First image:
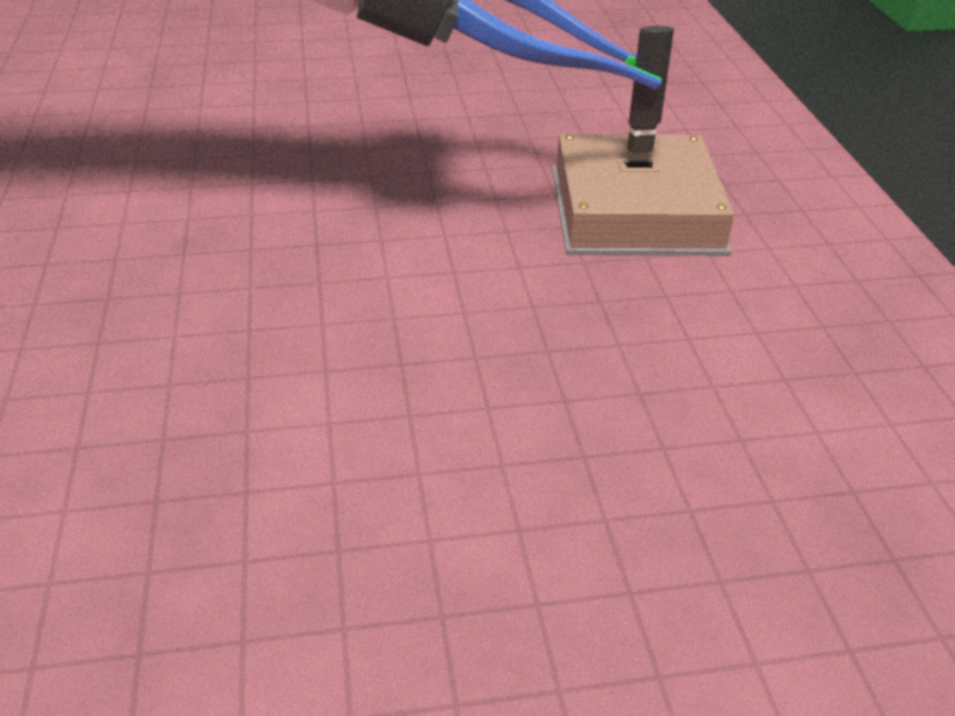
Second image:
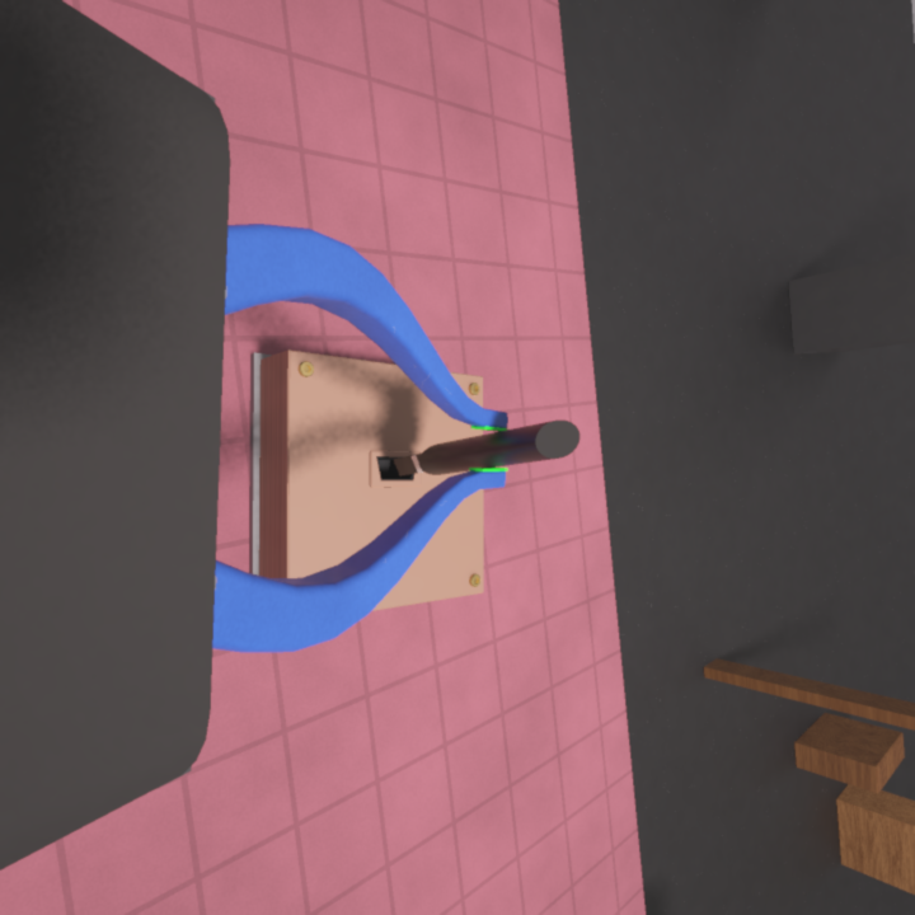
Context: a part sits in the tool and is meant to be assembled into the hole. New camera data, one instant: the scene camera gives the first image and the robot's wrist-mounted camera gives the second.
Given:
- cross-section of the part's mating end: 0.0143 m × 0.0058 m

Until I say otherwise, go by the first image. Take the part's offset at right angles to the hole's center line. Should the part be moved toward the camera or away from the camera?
toward the camera
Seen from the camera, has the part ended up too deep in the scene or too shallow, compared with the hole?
Too deep
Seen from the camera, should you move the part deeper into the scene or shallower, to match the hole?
Shallower
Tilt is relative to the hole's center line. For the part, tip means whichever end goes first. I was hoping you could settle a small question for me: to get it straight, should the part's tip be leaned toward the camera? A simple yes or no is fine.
No
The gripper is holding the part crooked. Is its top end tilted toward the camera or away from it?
away
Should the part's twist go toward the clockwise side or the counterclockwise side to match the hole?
clockwise
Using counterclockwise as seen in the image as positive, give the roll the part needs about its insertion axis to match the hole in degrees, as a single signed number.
-12
